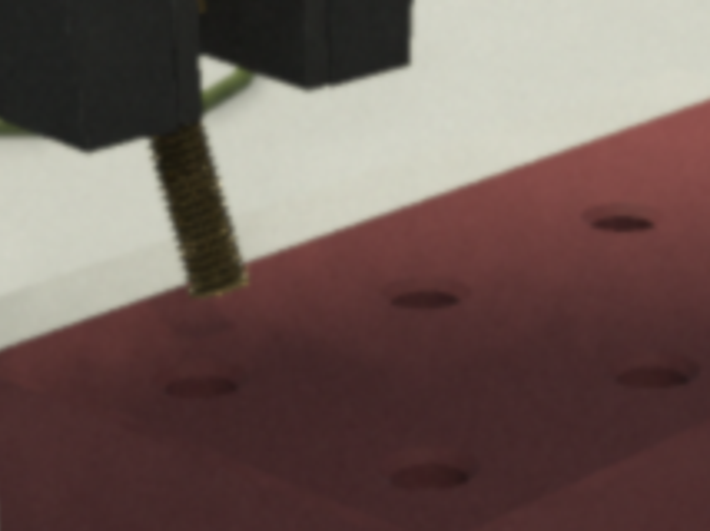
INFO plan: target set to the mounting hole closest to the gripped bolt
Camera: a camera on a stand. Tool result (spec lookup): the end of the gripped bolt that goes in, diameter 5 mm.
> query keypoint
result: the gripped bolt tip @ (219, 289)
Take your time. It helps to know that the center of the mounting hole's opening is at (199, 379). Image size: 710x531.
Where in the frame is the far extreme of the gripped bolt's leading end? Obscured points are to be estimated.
(220, 283)
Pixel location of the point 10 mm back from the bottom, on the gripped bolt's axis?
(184, 164)
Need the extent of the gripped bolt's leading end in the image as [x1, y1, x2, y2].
[189, 279, 250, 299]
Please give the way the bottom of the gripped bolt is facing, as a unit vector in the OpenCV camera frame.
[0.24, 0.94, 0.23]
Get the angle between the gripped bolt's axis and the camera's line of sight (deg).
80.1°
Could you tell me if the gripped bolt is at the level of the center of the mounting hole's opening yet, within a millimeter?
no
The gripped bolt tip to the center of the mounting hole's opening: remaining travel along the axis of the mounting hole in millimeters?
7 mm
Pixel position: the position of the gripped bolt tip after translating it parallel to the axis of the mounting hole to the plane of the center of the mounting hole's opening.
(223, 369)
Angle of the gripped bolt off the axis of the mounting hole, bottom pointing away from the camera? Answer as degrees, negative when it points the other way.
-11.0
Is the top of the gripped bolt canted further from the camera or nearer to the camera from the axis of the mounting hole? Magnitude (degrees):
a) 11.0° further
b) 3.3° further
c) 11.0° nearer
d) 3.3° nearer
a
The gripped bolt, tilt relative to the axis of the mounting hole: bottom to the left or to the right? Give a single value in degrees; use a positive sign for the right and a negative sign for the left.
12.6
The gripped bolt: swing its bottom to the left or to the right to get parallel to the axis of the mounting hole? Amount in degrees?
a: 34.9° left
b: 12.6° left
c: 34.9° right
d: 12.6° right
b
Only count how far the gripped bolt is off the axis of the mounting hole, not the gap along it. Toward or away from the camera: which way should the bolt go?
Toward the camera
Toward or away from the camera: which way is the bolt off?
Away from the camera
